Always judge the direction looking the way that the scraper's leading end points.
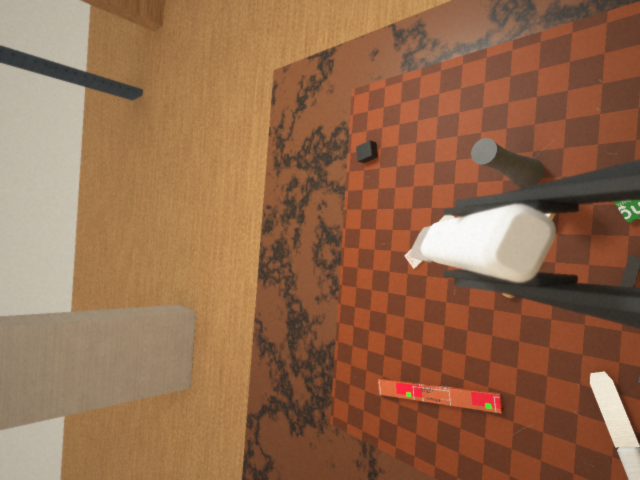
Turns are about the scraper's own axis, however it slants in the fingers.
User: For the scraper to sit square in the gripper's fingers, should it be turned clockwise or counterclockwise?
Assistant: Counterclockwise

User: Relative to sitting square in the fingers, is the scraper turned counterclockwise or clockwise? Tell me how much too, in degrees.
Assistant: Clockwise, 25.7 degrees
